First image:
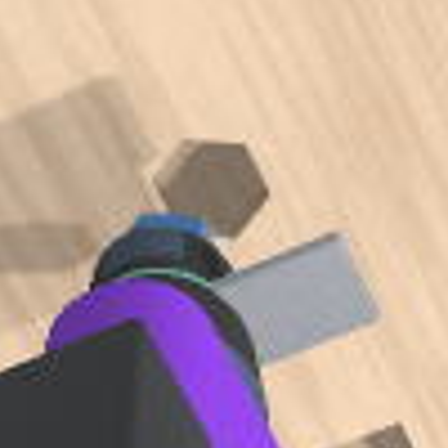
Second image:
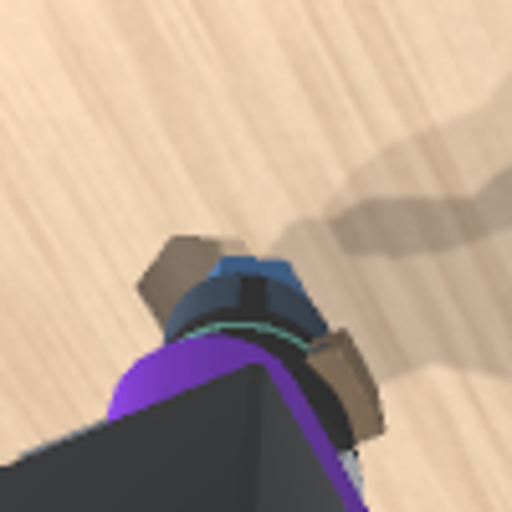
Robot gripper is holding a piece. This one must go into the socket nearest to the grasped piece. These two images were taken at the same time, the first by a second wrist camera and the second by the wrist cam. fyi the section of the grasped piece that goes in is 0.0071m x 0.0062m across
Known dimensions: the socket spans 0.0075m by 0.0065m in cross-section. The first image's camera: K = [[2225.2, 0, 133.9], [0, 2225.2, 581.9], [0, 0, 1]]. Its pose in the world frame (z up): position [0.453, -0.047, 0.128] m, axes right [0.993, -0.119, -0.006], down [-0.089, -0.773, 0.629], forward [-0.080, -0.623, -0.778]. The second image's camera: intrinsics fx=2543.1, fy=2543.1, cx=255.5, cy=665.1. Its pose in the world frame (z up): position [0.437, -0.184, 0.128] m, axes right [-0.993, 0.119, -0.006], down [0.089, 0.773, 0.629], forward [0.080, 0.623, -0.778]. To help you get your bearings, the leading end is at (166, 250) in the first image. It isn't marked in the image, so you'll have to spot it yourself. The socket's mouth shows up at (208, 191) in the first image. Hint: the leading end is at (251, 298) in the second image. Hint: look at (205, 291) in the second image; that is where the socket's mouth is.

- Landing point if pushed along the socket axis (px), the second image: (252, 261)

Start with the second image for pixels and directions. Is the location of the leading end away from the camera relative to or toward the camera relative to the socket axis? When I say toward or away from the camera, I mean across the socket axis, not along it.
Toward

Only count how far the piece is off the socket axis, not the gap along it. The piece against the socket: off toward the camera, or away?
toward the camera
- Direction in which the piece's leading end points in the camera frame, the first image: [0.01, -0.63, 0.78]
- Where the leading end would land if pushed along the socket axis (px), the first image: (166, 217)
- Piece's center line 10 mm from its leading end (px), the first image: (167, 341)
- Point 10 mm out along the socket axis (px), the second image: (201, 391)
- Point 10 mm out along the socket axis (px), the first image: (212, 277)

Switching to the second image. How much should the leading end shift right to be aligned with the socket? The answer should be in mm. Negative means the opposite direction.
-2.5

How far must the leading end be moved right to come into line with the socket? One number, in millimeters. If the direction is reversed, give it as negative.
-2.5
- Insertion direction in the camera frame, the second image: [0.01, -0.63, 0.78]
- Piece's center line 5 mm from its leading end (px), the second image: (251, 349)

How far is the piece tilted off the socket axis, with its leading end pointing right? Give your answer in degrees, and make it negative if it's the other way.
0
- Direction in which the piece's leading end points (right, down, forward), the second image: [0.00, -0.63, 0.78]

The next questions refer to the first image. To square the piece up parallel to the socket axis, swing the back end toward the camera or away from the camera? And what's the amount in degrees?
0°

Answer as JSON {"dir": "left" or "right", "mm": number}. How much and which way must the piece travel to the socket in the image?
{"dir": "right", "mm": 2.6}
